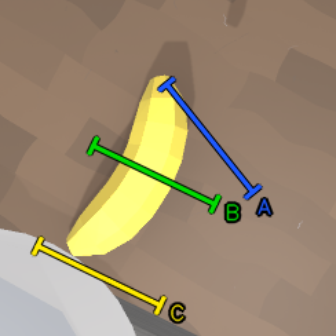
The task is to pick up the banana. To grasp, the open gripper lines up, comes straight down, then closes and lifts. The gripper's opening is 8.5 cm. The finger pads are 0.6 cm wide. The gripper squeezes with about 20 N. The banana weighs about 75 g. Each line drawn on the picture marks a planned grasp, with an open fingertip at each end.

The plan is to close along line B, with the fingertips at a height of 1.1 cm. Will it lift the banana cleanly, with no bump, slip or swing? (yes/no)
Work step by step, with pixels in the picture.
Open fingertips: [93, 145] and [214, 204]
Way in: clear.
The fingers overlap it by 2.0 cm from their tips.
Width at the pads: 3.5 cm
Once gripped, the pads press on it head-on.
Weight: about 75 g
Center of mass: [137, 173], 0.5 cm horizontally from the middle of where it's gripped
The pads can hold that.
Answer: yes
